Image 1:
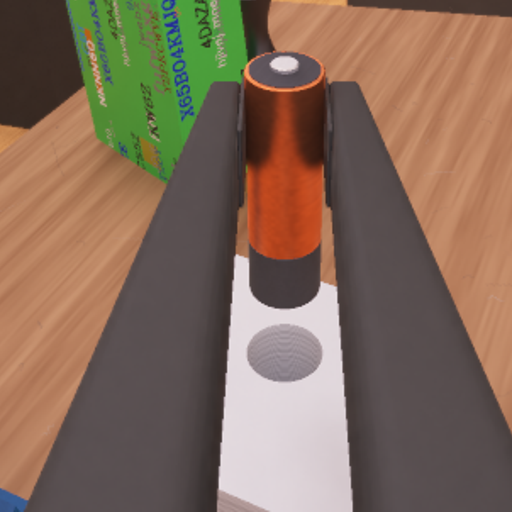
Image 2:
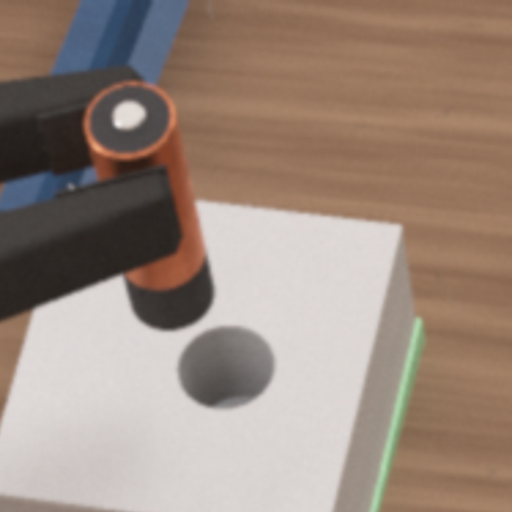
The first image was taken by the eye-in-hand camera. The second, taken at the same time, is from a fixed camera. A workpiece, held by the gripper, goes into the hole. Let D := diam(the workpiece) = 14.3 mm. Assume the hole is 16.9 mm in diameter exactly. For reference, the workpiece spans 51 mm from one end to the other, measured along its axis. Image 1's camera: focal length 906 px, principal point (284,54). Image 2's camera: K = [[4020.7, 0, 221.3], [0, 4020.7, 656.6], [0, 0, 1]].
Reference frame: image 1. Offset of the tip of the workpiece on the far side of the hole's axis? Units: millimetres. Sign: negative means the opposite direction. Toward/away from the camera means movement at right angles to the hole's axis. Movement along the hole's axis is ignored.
-6.0
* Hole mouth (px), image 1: (284,352)
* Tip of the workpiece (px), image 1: (284,285)
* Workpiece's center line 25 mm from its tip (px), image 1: (284,184)
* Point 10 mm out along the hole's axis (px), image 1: (284,318)
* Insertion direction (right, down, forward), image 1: [0.00, 0.88, 0.47]
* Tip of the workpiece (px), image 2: (172,295)
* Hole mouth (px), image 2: (226,367)
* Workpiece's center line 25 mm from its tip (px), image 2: (151,210)
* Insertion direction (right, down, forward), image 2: [0.12, 0.47, 0.88]
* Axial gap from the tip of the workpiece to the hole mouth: 24.9 mm
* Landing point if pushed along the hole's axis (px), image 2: (191,375)
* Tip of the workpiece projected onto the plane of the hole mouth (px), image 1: (284,373)
